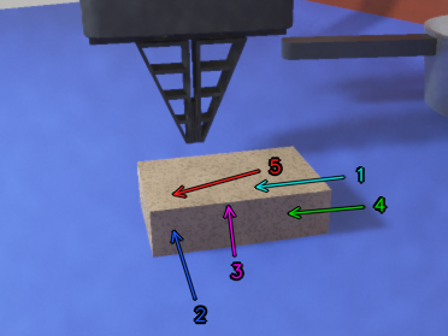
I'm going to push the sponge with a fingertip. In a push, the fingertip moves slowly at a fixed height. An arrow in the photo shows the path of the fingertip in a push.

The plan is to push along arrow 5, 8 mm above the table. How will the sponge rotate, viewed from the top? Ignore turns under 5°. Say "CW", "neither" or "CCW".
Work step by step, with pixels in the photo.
The push goes from (258, 171) to (174, 194).
In the photo, it goes mostly left.
The center of mass is at (229, 196). Projected to the push's height, it's at (229, 204).
The push's line passes above the center of mass.
Pushing left, above the center of mass, turns it counterclockwise.
Answer: CCW
